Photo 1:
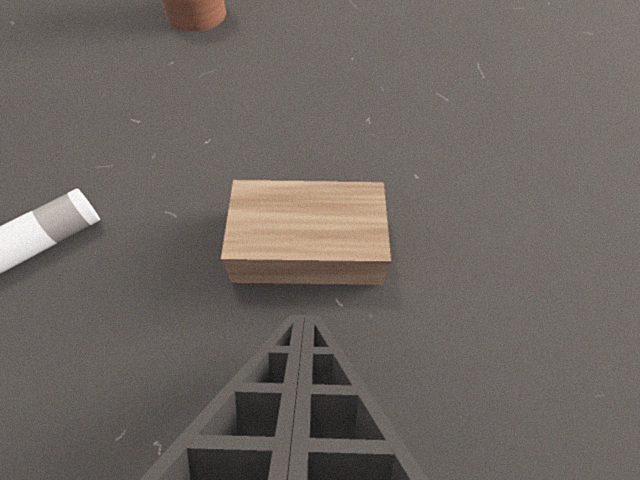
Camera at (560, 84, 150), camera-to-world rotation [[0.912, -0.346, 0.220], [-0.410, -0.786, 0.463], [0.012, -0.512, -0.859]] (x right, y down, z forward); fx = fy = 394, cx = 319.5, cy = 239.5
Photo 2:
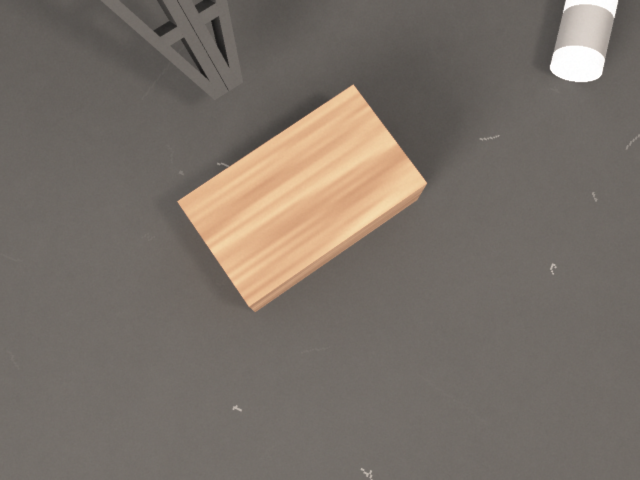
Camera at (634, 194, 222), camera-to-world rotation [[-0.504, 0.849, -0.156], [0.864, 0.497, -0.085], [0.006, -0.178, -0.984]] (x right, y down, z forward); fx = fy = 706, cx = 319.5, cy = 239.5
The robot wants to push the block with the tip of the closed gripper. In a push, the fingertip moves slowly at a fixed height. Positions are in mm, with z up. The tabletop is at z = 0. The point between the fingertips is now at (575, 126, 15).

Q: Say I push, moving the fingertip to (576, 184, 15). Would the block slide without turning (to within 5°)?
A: No.

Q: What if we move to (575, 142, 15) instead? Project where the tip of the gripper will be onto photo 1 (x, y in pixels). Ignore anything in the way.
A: (288, 290)

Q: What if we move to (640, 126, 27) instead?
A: (467, 246)

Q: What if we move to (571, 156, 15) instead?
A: (266, 263)

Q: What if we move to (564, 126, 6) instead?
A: (277, 347)

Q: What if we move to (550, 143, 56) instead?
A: (194, 261)
